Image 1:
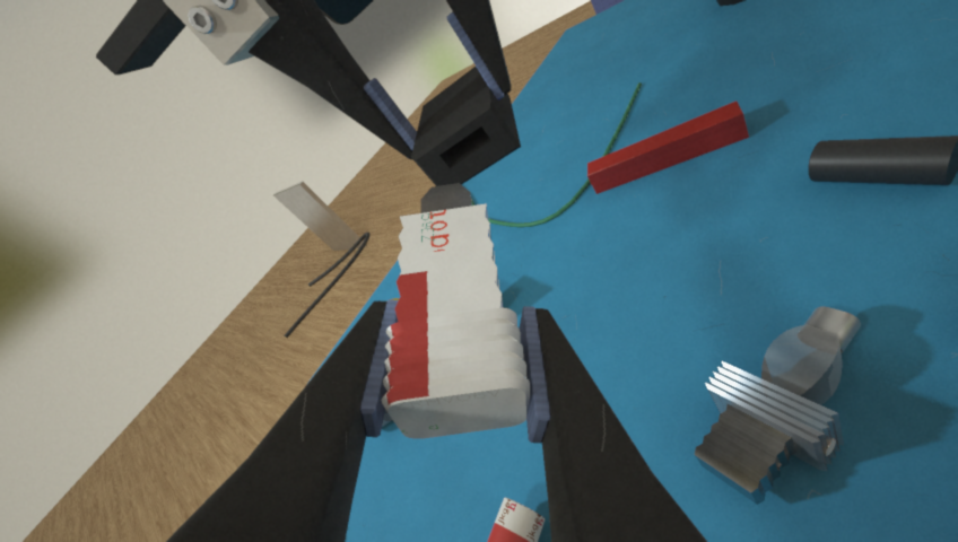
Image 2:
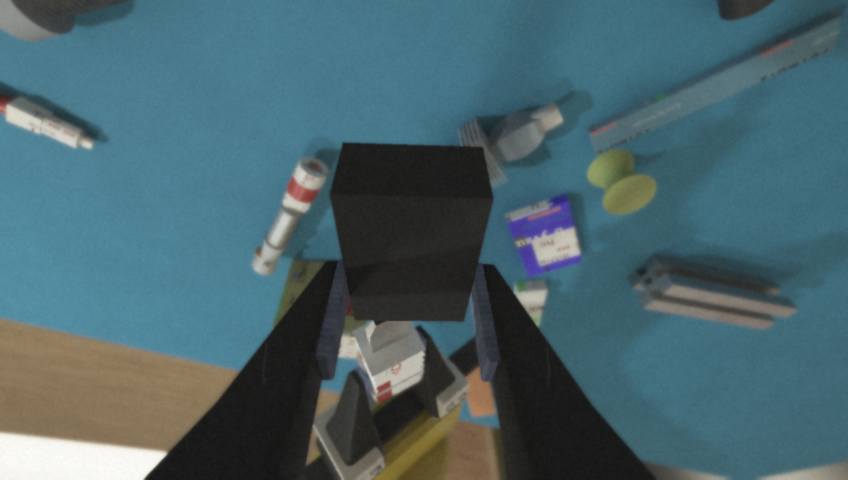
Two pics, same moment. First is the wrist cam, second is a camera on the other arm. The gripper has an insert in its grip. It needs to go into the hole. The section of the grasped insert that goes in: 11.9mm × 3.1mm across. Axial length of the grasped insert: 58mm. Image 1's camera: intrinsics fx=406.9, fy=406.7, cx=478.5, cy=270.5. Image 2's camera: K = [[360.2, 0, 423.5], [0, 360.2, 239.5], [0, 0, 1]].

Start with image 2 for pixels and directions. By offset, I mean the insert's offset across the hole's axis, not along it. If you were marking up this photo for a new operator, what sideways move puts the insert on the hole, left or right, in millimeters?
Right, 7 mm
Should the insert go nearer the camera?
Yes
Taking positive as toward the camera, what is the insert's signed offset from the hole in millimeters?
-2 mm
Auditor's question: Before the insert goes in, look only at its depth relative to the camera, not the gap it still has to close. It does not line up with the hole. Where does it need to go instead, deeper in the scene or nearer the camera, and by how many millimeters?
Nearer the camera, 2 mm
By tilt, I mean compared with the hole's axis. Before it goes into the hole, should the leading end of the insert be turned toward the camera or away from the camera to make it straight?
away
